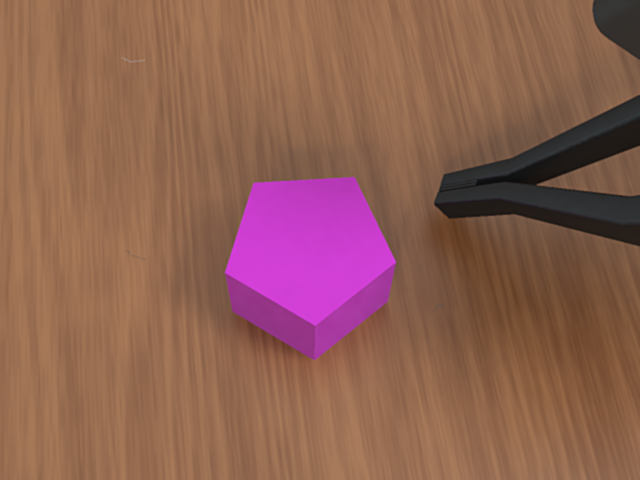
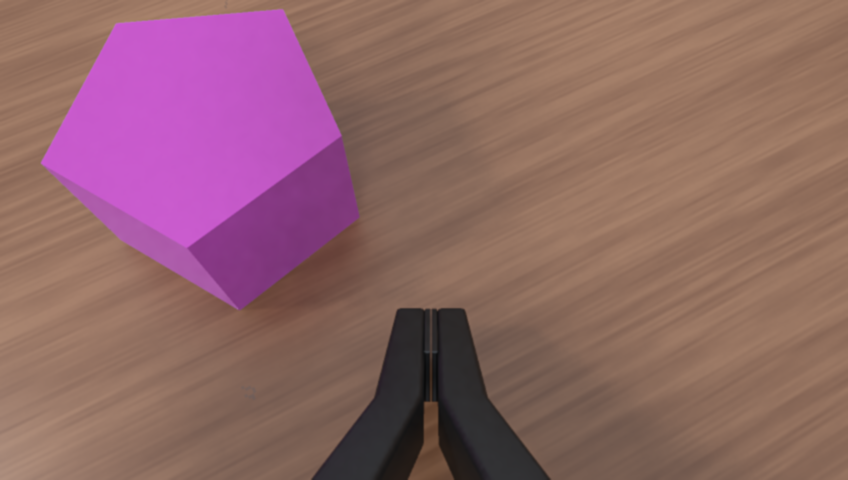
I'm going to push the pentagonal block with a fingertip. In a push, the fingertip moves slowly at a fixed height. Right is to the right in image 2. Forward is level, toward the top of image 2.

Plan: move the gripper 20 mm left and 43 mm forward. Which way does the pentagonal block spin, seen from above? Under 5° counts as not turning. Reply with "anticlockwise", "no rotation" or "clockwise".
anticlockwise
